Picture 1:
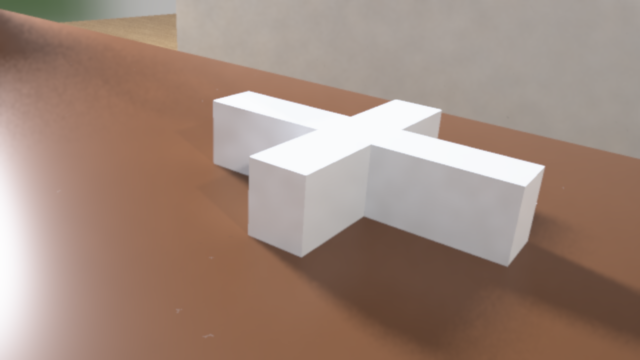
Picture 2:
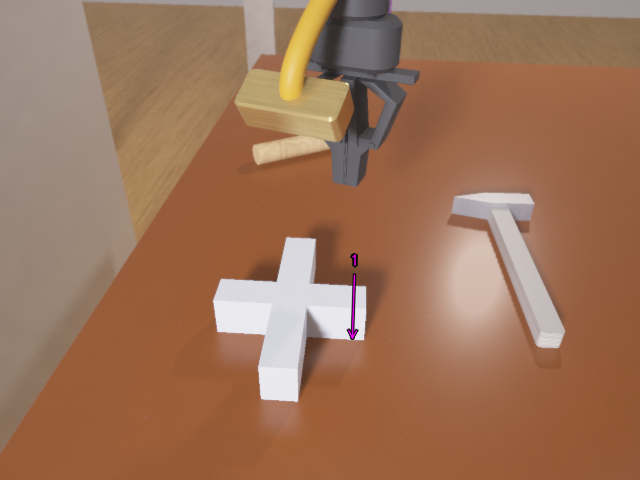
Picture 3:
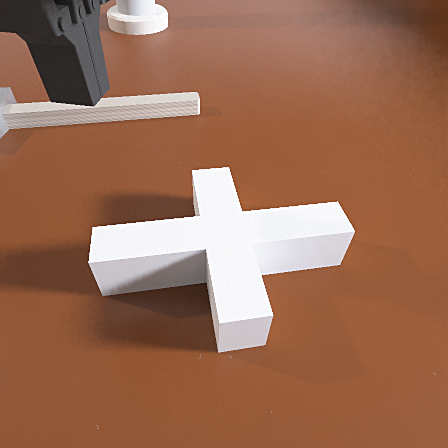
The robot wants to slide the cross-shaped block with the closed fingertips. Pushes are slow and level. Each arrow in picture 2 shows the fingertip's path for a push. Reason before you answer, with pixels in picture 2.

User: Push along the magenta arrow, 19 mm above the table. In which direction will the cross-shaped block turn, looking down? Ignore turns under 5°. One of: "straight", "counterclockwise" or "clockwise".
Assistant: Center of mass: [291, 309]
Path: [354, 274] to [352, 338]
Looking along the push, its line passes 48 mm left of the center of mass.
Pushing on the left turns it clockwise.
Answer: clockwise
